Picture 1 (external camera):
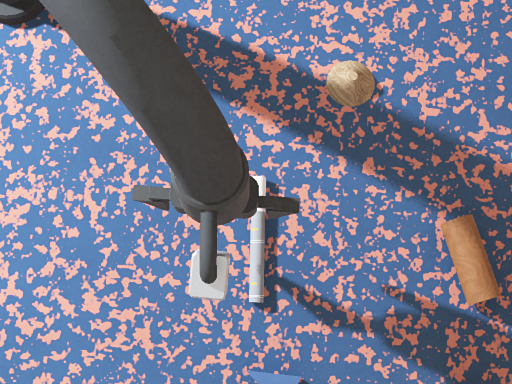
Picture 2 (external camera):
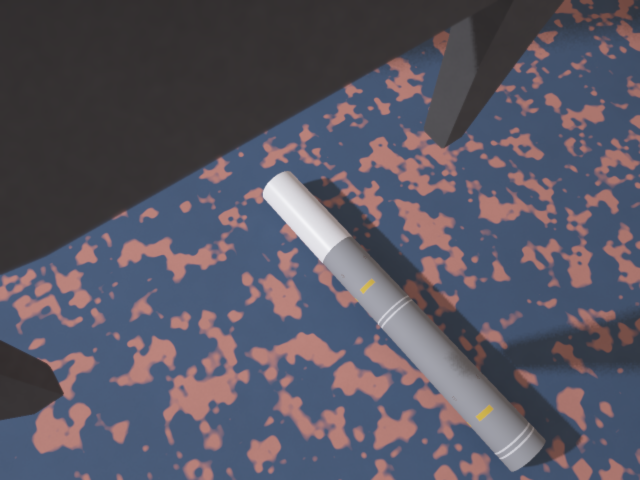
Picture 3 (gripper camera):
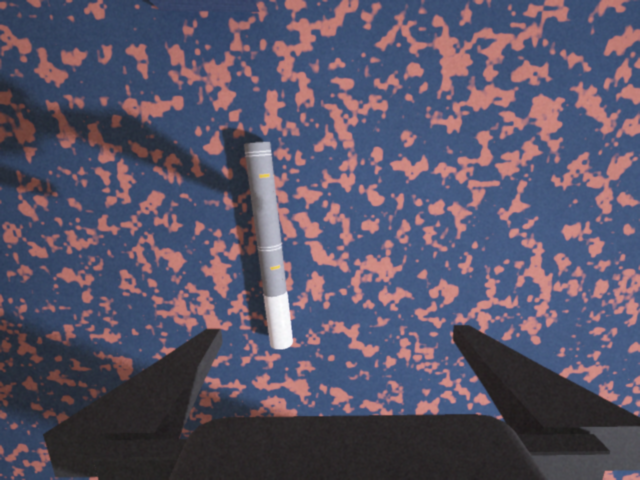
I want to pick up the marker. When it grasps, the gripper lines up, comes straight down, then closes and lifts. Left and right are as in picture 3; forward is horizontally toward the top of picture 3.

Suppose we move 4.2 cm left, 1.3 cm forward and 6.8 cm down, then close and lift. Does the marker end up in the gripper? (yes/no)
no
